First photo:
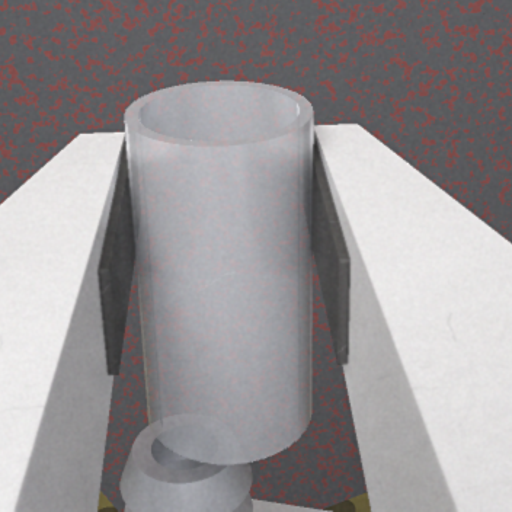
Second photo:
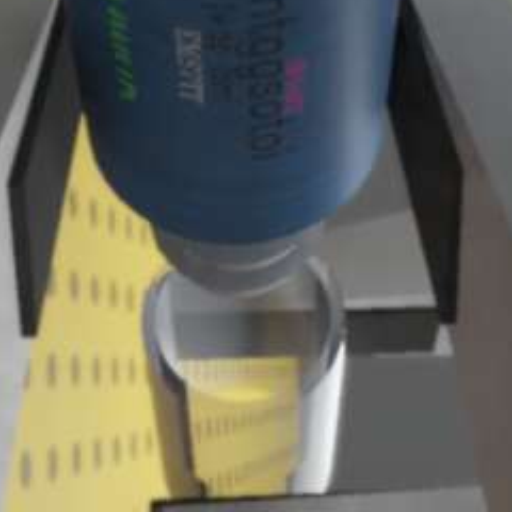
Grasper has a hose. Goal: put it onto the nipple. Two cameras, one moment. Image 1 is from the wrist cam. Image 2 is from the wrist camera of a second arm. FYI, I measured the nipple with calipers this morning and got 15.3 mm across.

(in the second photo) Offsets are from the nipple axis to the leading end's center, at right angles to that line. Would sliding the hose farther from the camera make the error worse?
No
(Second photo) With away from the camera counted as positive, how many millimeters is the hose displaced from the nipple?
-5.4 mm
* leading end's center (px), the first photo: [230, 410]
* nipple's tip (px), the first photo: [184, 446]
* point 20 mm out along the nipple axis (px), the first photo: [175, 295]
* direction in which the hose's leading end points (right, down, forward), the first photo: [0.02, 0.92, 0.39]
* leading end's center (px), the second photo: [243, 316]
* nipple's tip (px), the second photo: [238, 235]
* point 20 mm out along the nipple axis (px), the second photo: [240, 331]
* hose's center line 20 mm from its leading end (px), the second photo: [244, 402]
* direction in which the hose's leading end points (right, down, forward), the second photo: [0.02, -0.61, -0.79]
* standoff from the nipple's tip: 5.0 mm
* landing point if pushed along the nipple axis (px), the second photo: [242, 290]
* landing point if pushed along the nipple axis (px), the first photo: [231, 446]
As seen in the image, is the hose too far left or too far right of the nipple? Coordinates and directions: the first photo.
Too far right
